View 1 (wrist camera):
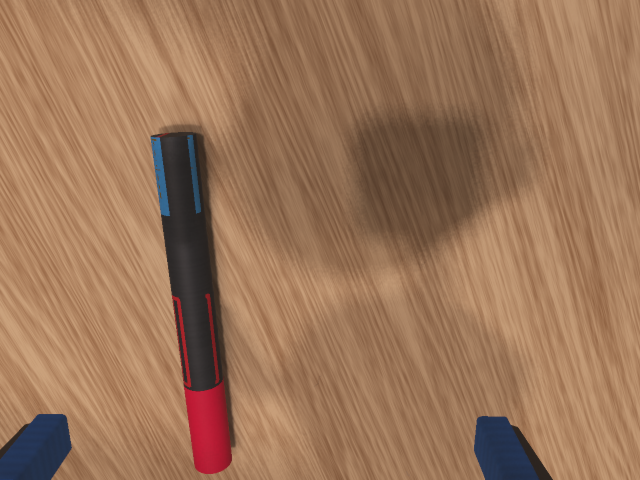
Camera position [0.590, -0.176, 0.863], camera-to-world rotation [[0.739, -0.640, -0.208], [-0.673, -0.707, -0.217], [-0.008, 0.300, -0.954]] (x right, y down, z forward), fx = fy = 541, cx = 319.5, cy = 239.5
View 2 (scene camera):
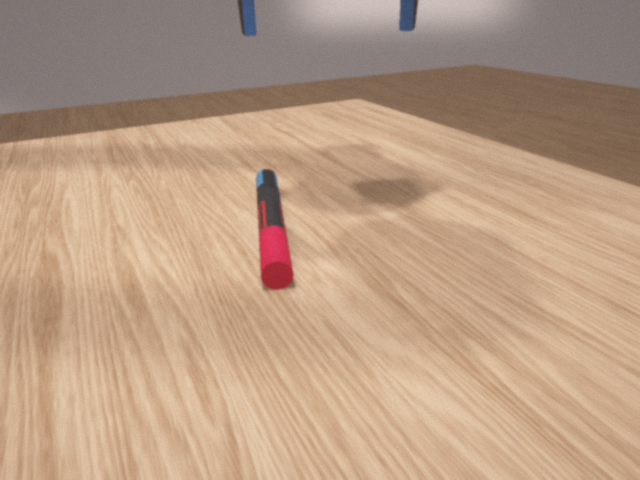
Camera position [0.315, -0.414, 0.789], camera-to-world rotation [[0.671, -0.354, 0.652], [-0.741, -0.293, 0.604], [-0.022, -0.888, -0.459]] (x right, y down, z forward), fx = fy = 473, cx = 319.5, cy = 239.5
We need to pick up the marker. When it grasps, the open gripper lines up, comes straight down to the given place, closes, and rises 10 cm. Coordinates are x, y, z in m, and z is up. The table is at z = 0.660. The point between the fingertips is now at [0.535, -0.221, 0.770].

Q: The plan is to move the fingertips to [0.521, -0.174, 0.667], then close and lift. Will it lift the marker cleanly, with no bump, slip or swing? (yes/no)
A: yes
